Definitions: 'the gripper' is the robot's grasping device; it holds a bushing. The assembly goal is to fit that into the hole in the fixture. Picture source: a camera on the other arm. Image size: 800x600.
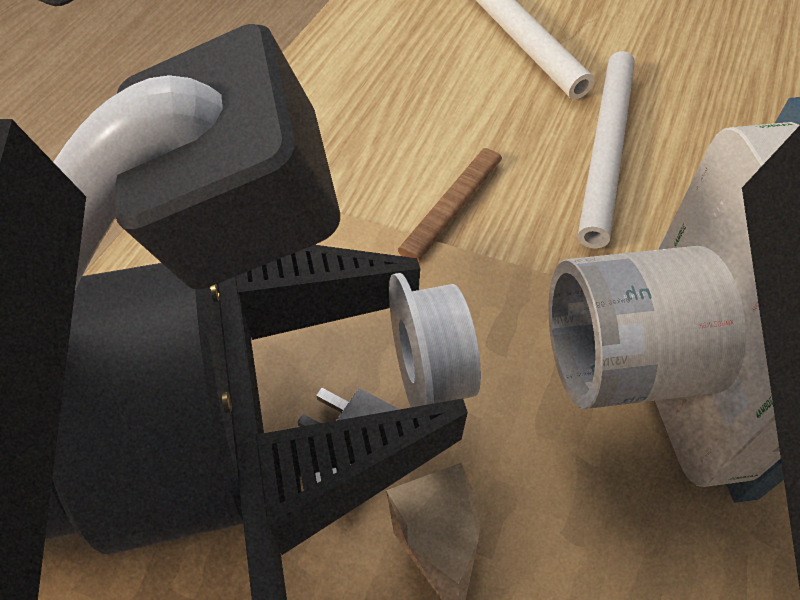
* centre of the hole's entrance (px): (571, 334)
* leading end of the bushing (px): (462, 340)
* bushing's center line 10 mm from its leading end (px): (430, 346)
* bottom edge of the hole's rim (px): (579, 395)
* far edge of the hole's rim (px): (553, 335)
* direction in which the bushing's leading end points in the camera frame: [0.97, -0.18, 0.15]
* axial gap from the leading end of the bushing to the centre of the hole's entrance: 33 mm
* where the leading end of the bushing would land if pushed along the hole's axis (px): (568, 328)
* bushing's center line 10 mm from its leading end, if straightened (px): (429, 343)
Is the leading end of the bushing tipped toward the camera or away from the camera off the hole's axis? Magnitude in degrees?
4 degrees away
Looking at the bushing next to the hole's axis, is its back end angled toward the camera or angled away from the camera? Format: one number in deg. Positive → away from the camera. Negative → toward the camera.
-4
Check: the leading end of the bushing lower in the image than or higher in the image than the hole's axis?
higher
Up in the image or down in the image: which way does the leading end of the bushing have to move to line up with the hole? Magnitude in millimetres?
2 mm down
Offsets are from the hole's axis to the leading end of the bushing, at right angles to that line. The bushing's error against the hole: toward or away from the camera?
Away
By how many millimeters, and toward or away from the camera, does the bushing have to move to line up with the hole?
2 mm toward the camera.
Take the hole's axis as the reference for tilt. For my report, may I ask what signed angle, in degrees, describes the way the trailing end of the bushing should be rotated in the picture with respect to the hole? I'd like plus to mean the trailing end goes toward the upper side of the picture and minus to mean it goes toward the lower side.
+5°
